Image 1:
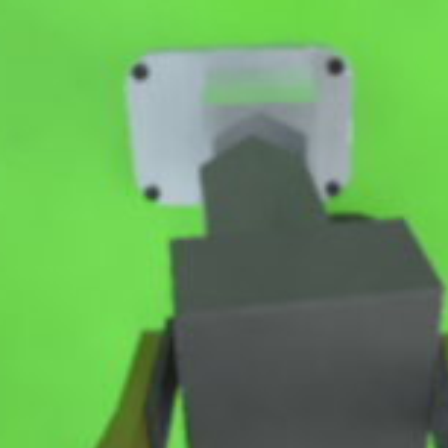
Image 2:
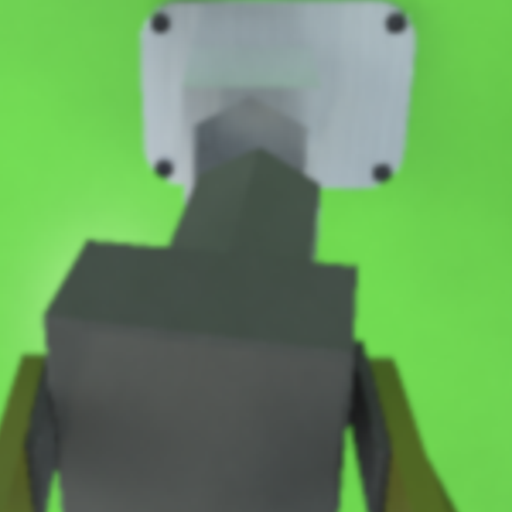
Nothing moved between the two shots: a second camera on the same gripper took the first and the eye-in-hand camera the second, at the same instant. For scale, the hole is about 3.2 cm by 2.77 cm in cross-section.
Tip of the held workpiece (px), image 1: (252, 188)
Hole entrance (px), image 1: (260, 162)
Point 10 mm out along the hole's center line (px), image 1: (260, 178)
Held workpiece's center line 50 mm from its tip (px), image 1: (283, 305)
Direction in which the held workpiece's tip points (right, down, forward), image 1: [-0.11, -0.46, 0.88]
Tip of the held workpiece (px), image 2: (257, 210)
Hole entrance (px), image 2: (249, 157)
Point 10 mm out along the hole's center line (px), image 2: (248, 175)
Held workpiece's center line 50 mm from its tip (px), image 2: (222, 343)
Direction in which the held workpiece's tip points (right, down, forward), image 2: [0.24, -0.43, 0.87]
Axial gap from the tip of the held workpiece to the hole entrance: 21.5 mm
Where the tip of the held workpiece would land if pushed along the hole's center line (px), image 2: (257, 167)
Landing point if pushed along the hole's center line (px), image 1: (252, 153)

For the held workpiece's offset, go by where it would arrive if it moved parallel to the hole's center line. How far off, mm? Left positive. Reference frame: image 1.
2.2 mm

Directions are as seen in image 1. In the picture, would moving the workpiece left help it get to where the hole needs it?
No

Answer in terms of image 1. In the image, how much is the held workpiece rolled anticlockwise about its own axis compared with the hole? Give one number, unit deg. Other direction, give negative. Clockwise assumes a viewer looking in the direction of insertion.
0

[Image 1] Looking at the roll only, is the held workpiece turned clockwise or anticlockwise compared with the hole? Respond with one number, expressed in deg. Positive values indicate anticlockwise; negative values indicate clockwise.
0

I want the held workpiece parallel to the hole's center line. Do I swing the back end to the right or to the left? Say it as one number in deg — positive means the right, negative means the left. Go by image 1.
-7

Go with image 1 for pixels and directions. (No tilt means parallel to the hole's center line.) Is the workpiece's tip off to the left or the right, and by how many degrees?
The left, 7°

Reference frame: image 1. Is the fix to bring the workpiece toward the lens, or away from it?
Away from the lens, 2.9 mm.

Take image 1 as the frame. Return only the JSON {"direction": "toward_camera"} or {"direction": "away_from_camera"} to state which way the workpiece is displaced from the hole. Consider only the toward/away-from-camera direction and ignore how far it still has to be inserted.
{"direction": "toward_camera"}
